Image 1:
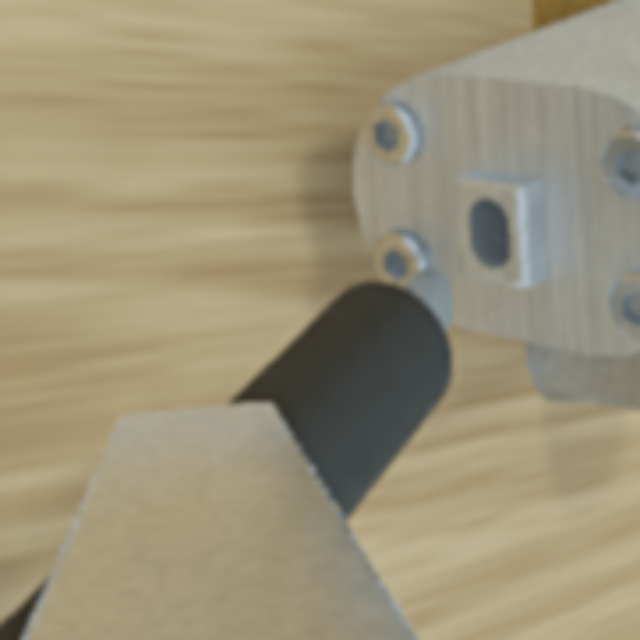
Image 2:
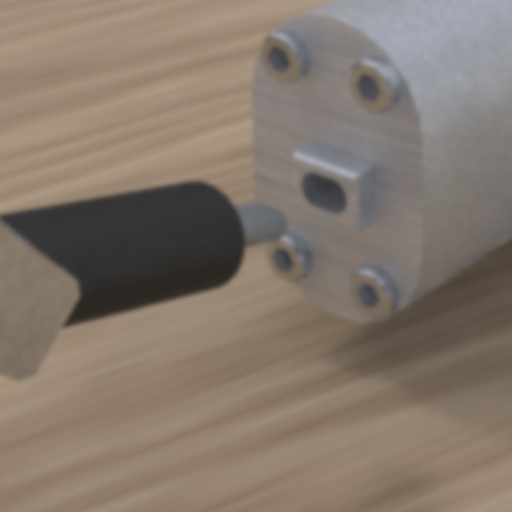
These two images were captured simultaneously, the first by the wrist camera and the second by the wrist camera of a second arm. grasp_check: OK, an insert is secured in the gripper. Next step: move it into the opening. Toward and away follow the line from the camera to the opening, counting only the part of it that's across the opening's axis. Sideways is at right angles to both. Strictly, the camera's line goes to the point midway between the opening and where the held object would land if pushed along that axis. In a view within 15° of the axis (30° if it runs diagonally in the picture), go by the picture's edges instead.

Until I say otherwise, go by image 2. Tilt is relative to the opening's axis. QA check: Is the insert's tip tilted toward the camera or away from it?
The tip is tilted 11.1° away from the camera.

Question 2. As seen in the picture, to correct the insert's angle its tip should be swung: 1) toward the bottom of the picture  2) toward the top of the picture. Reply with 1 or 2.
2

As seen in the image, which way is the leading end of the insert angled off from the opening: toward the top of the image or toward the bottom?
bottom

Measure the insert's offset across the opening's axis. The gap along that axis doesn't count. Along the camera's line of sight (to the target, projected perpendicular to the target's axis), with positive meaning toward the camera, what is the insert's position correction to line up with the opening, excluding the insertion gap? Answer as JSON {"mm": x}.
{"mm": -2}

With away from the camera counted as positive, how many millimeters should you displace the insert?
2 mm

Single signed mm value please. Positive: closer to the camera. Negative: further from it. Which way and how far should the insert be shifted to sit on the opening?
-2
